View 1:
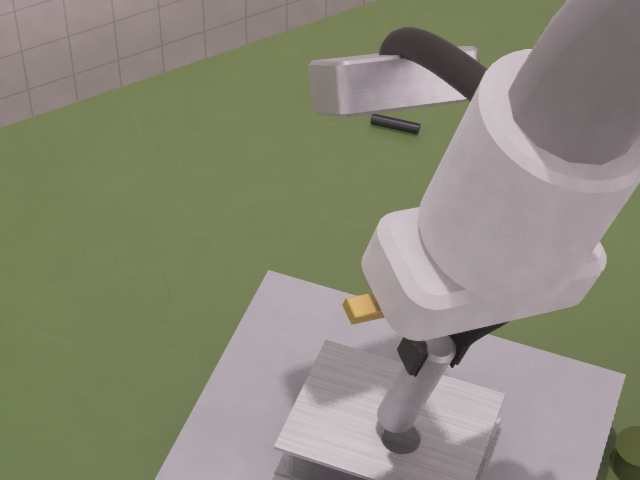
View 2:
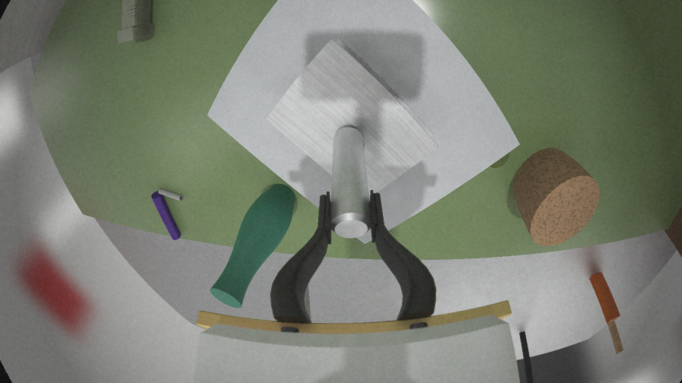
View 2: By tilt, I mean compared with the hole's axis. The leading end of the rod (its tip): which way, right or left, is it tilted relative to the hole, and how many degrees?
Left, 13°
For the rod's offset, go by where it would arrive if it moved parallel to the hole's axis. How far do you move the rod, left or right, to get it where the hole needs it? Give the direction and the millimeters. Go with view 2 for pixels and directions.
3.0 mm right
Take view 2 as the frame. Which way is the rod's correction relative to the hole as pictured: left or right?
Right
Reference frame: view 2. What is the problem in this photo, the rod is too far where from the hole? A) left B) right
A
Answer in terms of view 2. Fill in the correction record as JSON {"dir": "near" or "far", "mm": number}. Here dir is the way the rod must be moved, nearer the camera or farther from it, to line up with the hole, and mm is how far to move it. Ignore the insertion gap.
{"dir": "far", "mm": 7.5}
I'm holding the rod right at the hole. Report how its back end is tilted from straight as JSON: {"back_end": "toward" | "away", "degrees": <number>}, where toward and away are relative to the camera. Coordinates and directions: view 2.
{"back_end": "away", "degrees": 7}
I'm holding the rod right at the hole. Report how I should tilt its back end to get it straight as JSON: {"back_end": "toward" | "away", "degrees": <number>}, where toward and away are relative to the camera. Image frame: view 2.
{"back_end": "toward", "degrees": 7}
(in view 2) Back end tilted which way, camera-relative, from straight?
Away from the camera.
